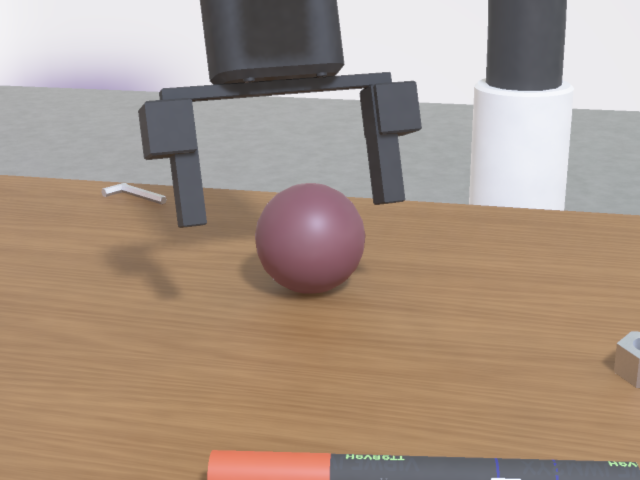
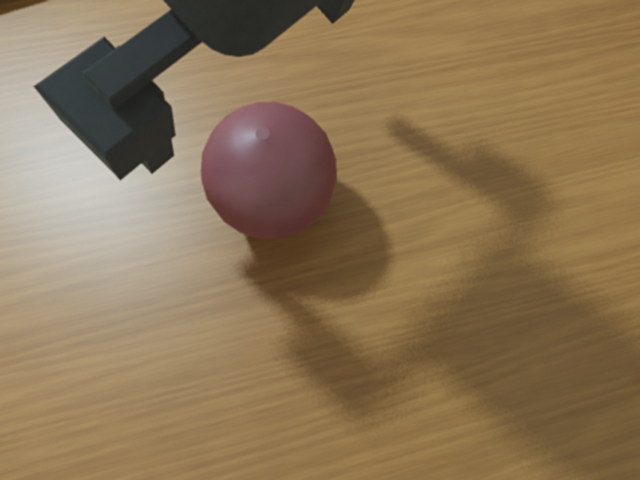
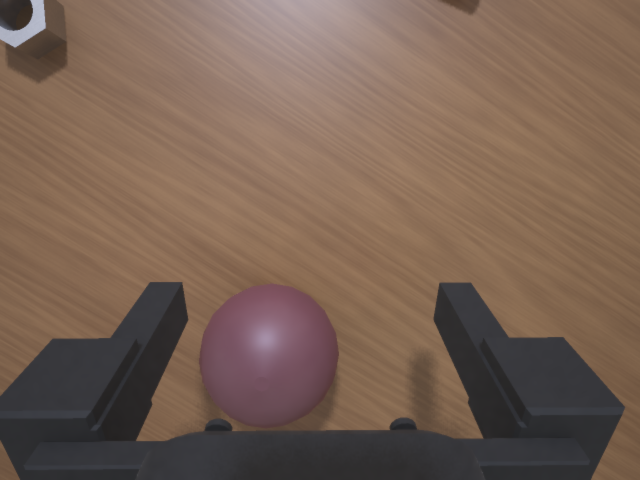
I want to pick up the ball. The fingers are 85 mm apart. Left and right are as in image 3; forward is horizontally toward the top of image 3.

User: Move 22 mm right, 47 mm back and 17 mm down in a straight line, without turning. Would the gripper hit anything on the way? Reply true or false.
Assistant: true
